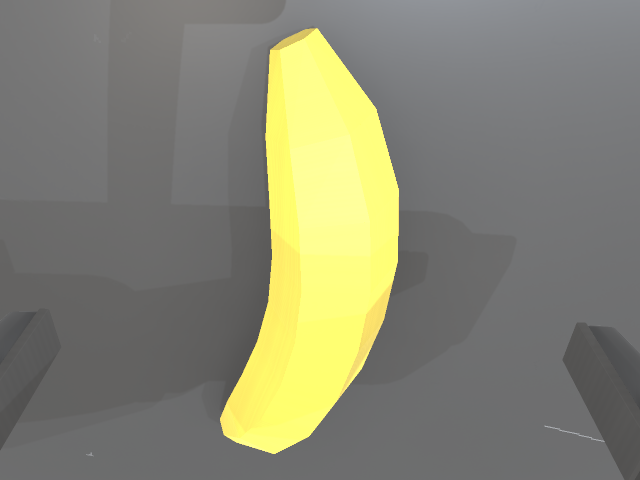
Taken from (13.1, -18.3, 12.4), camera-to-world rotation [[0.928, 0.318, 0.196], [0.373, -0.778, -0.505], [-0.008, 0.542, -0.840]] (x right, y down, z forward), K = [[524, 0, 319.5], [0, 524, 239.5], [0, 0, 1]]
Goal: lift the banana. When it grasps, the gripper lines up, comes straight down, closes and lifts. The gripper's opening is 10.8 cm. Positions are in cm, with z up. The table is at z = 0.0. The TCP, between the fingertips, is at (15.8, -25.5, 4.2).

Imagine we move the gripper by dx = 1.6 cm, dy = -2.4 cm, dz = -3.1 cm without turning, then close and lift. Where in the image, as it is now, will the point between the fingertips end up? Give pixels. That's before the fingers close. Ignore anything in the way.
(337, 333)

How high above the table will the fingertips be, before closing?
1.1 cm

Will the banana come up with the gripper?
Yes.
